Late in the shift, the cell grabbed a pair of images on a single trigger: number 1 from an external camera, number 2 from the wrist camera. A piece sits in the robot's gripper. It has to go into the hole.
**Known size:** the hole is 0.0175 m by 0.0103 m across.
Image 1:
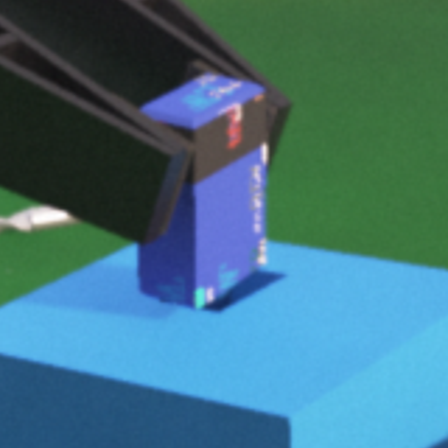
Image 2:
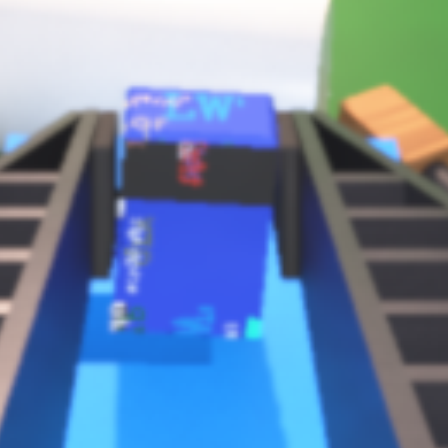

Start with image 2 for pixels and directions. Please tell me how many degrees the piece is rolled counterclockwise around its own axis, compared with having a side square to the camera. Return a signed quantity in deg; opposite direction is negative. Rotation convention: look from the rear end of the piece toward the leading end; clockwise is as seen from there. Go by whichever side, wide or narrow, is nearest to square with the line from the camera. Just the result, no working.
+3
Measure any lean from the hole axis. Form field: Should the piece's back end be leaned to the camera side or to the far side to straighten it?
The back end should be leaned 5° to the camera side.
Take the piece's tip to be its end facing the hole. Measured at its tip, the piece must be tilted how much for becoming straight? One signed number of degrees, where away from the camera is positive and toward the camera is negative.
+5°
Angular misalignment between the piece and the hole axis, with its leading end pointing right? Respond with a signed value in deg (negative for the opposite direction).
-4
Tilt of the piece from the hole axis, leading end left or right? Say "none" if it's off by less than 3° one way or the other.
Left
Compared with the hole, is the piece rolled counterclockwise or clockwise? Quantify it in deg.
Counterclockwise, 1°
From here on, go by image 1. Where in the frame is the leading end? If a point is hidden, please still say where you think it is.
(202, 282)
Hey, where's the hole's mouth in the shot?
(224, 287)
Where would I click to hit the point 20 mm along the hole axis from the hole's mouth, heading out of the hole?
(217, 149)
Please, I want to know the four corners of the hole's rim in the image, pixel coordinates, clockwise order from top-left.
(157, 301), (229, 264), (289, 274), (219, 313)
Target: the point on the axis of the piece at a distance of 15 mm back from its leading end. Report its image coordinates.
(201, 181)
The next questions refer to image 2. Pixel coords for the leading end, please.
(185, 309)
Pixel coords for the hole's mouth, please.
(137, 327)
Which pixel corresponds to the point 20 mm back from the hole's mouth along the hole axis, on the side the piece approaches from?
(134, 195)
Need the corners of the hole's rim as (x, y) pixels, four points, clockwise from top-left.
(67, 292), (212, 293), (212, 365), (58, 363)
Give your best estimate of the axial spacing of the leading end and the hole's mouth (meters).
0.003 m
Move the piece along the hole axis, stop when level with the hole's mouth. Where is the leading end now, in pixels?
(185, 325)
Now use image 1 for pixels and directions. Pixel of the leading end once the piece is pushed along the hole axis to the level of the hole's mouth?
(203, 300)
